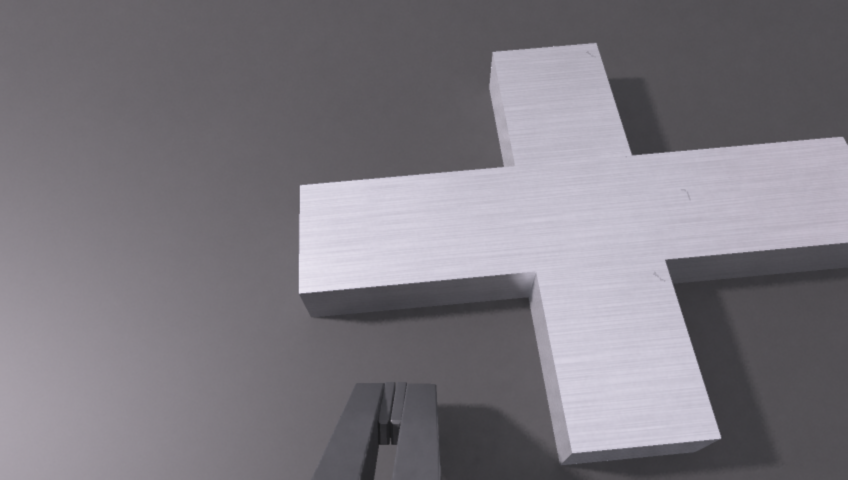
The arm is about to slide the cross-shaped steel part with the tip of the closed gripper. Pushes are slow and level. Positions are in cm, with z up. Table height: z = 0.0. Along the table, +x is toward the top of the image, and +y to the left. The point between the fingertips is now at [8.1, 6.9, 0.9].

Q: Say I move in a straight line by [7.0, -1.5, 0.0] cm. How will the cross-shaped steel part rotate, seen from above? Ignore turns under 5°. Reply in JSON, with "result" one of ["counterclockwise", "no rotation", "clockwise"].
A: {"result": "clockwise"}
